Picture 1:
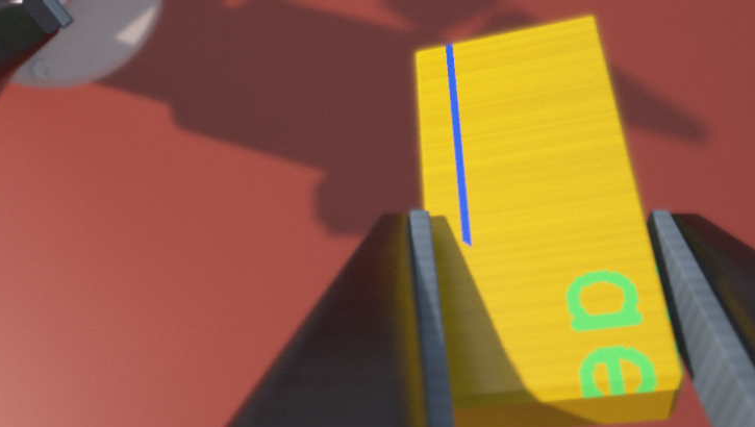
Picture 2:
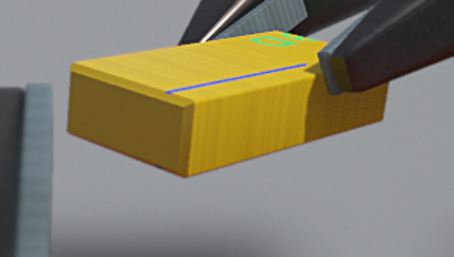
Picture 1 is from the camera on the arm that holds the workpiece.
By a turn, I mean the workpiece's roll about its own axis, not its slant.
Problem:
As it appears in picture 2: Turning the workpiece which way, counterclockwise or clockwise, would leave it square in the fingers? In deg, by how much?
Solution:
Counterclockwise, 15 degrees
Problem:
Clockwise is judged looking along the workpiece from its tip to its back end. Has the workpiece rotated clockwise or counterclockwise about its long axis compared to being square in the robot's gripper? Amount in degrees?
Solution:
Clockwise, 15 degrees
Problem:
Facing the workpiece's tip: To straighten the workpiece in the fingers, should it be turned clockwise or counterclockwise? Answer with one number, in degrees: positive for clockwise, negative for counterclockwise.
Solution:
-15
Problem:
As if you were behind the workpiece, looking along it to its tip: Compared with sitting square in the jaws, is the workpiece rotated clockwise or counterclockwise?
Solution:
Counterclockwise
